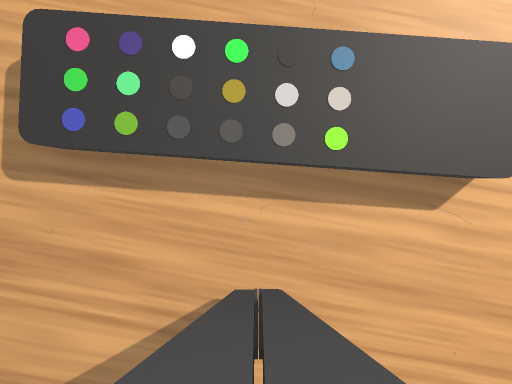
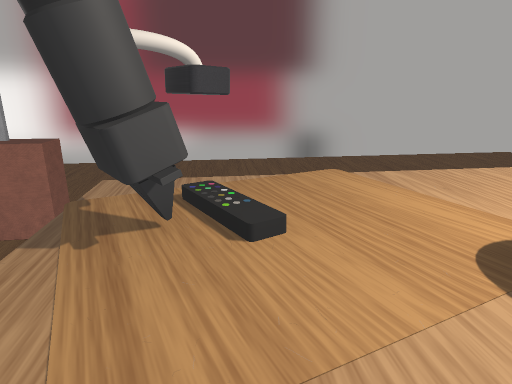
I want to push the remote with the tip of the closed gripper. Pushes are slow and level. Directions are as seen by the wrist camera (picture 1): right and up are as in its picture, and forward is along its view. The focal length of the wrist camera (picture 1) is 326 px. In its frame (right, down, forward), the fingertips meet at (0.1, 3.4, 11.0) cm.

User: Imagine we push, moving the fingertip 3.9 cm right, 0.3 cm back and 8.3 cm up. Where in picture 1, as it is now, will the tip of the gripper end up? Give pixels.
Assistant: (378, 43)

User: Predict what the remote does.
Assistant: It slides, and turns counterclockwise by about 30° (seen from above).
